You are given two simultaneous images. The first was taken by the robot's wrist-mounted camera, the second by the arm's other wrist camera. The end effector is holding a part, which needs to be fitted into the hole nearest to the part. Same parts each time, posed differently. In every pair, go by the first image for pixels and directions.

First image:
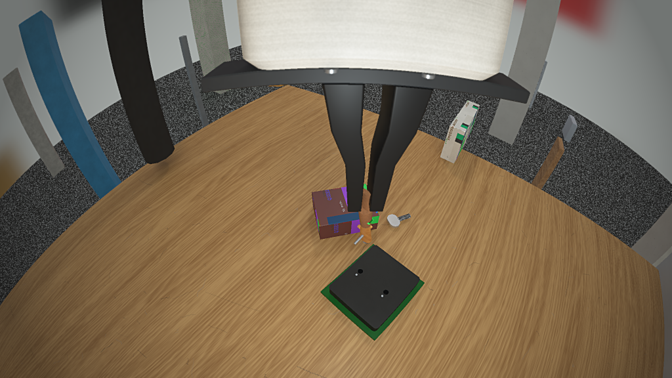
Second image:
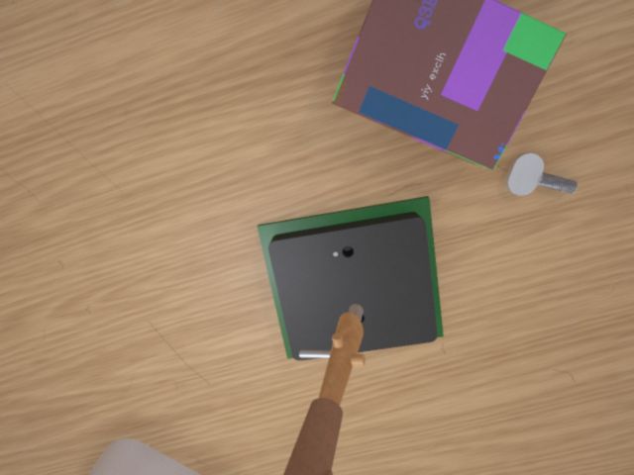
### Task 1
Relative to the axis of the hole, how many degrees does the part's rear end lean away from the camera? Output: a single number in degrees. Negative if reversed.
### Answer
-16
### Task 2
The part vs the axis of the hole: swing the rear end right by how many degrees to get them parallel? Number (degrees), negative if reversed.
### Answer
3
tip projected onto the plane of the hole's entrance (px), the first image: (360, 271)

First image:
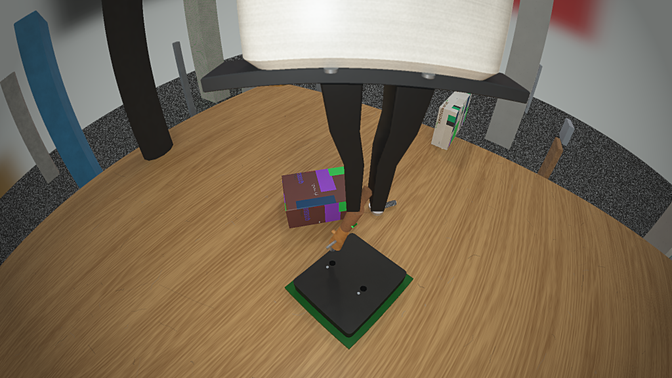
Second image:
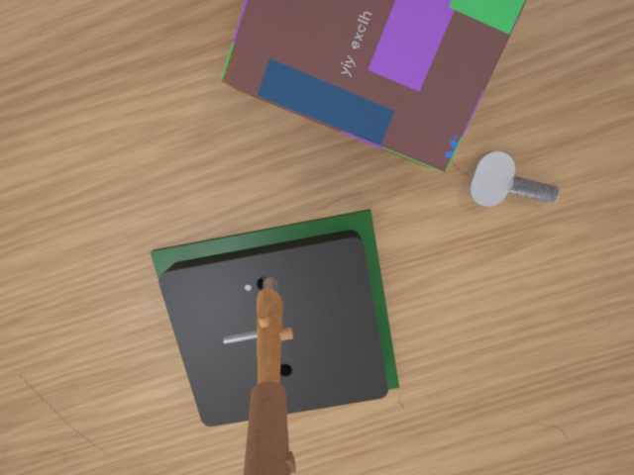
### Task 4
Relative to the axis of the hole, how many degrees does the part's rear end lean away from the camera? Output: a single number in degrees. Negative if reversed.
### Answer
-12
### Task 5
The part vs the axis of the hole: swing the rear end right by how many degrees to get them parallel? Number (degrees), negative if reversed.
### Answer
-14
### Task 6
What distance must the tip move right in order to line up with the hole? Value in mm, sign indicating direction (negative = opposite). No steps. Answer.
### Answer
-0.2
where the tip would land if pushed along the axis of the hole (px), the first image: (332, 256)

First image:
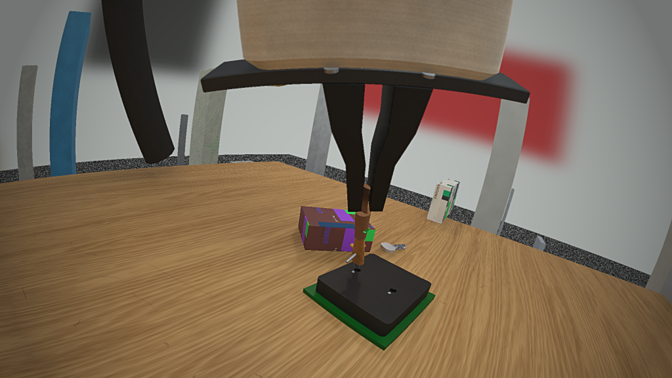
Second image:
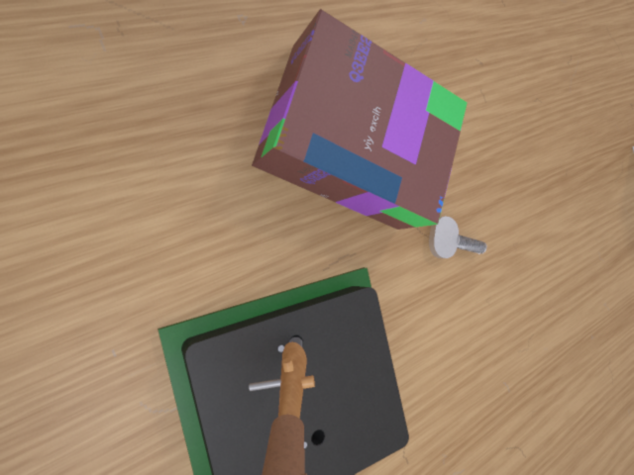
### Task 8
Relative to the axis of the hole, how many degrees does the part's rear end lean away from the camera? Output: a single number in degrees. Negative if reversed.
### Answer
-30
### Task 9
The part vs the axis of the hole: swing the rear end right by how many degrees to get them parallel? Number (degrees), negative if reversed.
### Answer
3
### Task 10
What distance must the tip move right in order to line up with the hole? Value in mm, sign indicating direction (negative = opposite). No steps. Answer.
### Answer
1.3
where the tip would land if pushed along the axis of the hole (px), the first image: (355, 269)

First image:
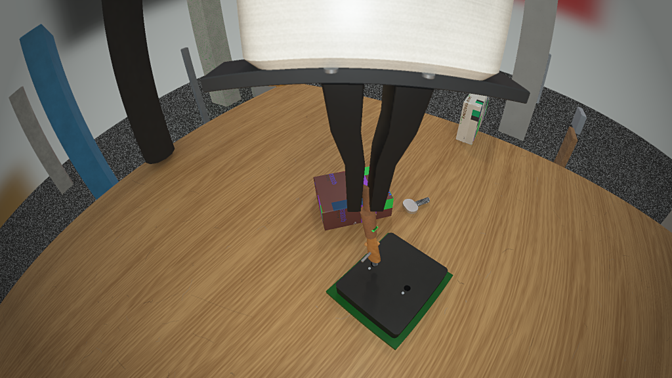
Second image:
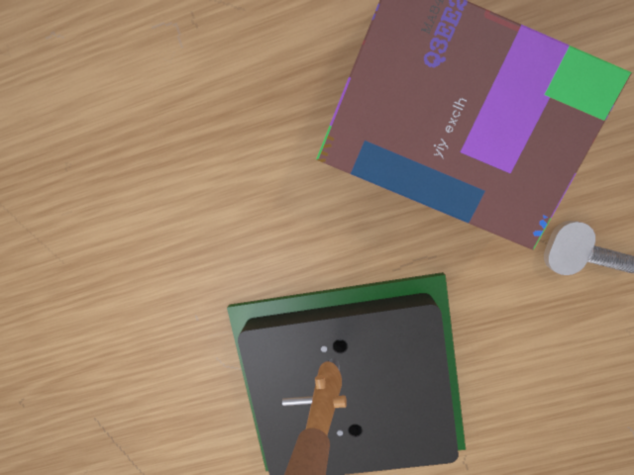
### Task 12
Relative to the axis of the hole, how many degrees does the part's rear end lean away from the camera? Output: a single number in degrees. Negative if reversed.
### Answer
-2
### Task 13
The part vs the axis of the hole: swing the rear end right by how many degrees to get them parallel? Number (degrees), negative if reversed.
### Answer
7
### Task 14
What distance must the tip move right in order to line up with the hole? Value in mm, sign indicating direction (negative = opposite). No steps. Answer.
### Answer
-0.7
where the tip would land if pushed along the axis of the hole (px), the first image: (374, 268)

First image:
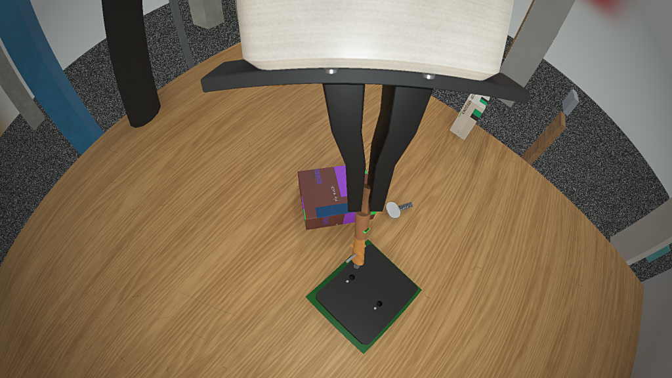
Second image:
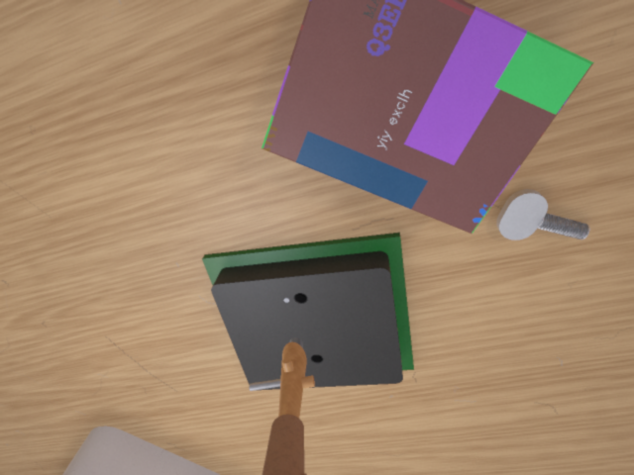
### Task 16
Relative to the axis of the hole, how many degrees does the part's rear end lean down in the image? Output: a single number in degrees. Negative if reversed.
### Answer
-17
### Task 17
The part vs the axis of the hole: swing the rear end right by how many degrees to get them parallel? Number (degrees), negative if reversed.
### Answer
4
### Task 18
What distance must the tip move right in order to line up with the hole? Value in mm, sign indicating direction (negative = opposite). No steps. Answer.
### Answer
0.0
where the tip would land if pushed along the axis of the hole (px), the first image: (351, 273)

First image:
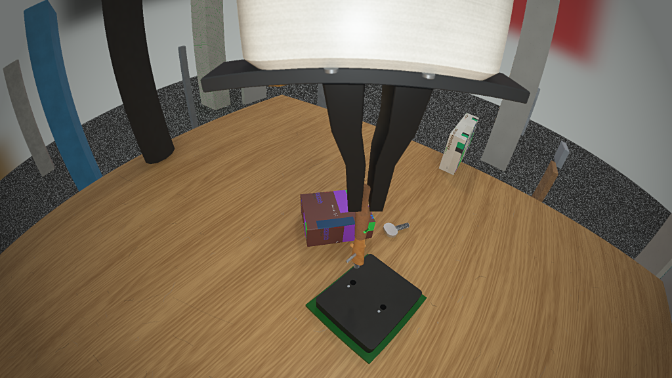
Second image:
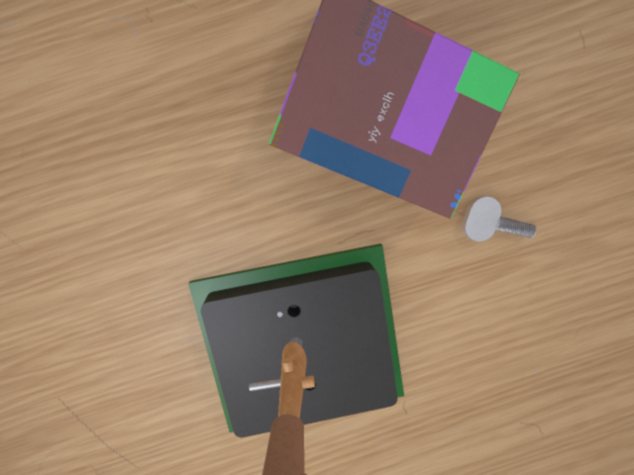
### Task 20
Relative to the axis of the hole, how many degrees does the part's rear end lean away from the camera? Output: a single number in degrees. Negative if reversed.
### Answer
-4
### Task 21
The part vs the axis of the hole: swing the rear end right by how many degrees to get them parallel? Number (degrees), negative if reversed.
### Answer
2
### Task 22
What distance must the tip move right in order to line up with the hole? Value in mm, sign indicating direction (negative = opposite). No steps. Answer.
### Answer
0.0
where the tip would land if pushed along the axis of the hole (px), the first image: (353, 282)
